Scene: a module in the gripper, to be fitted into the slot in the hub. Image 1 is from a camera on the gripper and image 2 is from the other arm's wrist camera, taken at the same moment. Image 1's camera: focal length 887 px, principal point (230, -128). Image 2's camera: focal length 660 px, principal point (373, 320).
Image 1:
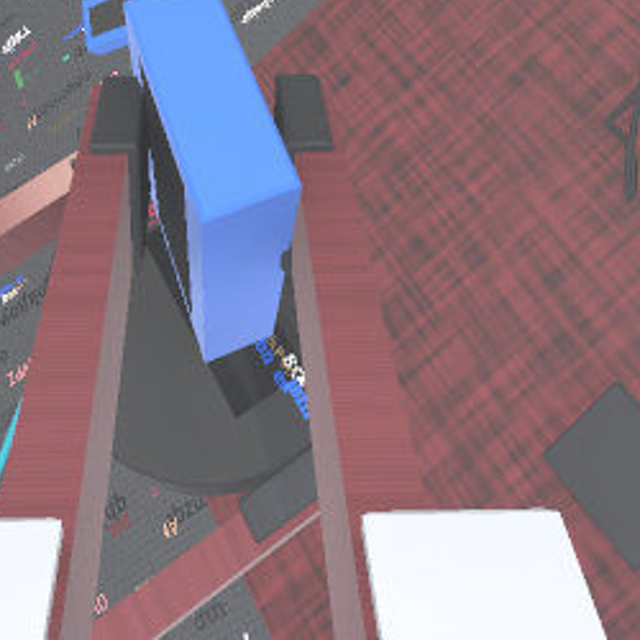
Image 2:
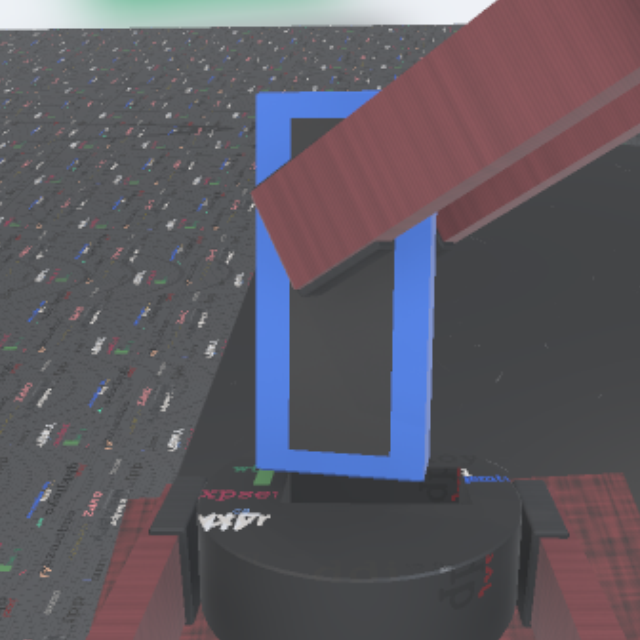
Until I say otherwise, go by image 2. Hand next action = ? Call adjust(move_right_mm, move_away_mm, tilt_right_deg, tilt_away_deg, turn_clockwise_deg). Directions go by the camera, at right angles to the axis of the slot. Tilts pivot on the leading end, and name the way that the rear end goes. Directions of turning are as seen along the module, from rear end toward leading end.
adjust(6.6, -0.3, 0, -4, -10)
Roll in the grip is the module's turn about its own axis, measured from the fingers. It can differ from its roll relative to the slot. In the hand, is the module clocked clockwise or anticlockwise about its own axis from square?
anticlockwise
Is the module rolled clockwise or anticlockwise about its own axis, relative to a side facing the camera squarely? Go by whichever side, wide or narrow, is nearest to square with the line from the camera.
clockwise
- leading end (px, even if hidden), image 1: (208, 261)
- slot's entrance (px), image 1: (224, 297)
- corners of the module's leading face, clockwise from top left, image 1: (153, 195), (209, 175), (268, 333), (207, 359)
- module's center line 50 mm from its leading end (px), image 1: (207, 160)
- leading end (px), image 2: (345, 465)
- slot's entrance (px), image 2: (376, 484)
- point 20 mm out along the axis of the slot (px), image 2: (377, 394)
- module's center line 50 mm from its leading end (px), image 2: (348, 228)
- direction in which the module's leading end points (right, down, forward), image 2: [-0.02, 0.99, 0.12]
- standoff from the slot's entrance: 0.0040 m
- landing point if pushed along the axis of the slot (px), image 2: (345, 483)
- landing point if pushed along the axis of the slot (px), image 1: (209, 266)
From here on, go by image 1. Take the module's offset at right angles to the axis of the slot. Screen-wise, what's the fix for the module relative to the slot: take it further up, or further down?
Take it further down on the screen.
